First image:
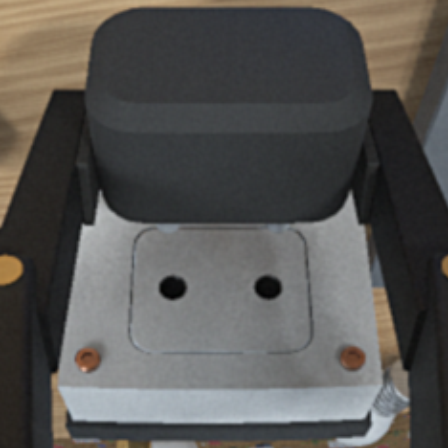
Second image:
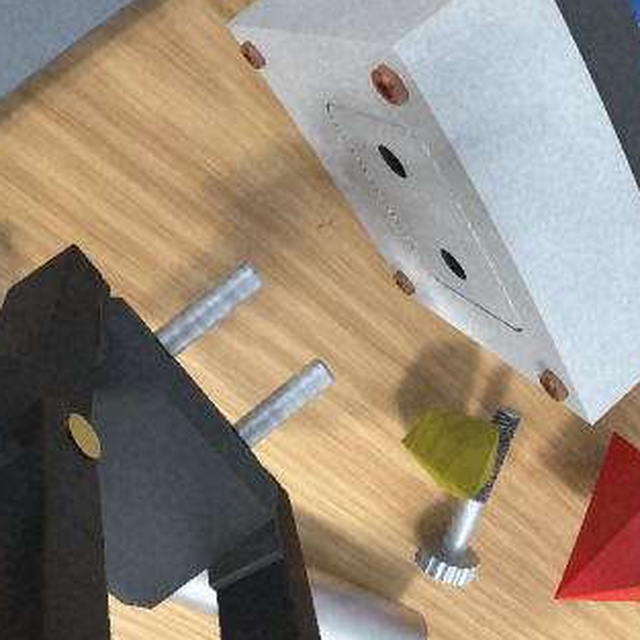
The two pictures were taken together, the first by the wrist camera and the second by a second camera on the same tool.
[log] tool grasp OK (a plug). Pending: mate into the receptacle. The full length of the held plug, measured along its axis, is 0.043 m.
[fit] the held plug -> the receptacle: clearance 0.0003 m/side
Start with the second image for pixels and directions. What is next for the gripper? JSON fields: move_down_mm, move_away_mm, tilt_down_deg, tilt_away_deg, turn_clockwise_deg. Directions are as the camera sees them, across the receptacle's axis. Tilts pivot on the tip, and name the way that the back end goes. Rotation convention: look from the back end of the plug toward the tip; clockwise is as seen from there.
{"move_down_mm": 0.1, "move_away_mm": -0.1, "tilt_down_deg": 0, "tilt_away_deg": 0, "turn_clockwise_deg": 0}
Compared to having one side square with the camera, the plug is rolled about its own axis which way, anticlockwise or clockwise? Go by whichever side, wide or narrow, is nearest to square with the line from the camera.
clockwise
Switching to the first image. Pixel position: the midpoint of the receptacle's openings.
(220, 287)
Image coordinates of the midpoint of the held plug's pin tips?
(222, 224)
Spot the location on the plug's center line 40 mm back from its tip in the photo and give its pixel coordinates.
(228, 68)
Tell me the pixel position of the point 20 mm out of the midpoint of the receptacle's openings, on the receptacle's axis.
(222, 236)
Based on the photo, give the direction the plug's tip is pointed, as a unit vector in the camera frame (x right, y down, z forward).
[0.00, 0.65, 0.76]
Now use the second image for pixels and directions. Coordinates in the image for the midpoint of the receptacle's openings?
(424, 214)
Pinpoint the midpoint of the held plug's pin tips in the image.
(293, 321)
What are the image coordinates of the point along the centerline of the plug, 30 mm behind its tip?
(123, 457)
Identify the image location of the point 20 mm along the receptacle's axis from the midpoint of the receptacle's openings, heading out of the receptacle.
(315, 303)
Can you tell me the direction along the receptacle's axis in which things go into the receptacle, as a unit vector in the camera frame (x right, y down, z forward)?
[0.77, -0.63, -0.09]
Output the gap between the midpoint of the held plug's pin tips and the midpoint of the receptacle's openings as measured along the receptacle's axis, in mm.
24.0 mm
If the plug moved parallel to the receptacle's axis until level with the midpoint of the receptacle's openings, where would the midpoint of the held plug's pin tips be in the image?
(423, 214)
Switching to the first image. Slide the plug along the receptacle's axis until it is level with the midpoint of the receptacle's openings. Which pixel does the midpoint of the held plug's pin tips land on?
(220, 287)
